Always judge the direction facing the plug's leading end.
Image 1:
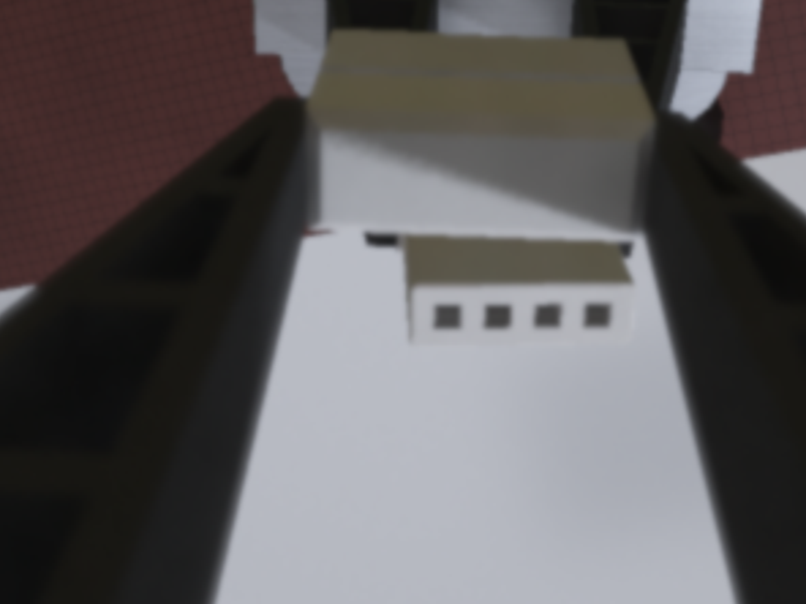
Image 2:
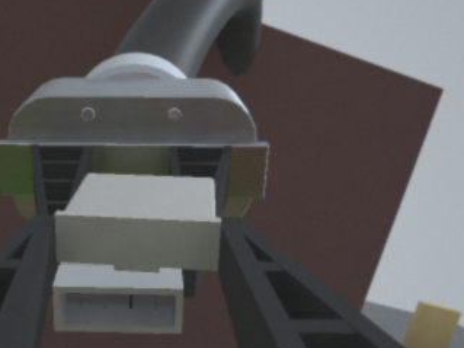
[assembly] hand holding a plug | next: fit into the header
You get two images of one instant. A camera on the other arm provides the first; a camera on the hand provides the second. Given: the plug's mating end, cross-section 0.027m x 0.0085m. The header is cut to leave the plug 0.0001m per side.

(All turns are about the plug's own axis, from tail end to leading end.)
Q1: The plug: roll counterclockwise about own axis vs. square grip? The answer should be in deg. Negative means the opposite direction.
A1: 0
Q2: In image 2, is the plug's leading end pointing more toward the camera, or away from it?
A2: away
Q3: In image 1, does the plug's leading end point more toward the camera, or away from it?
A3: toward
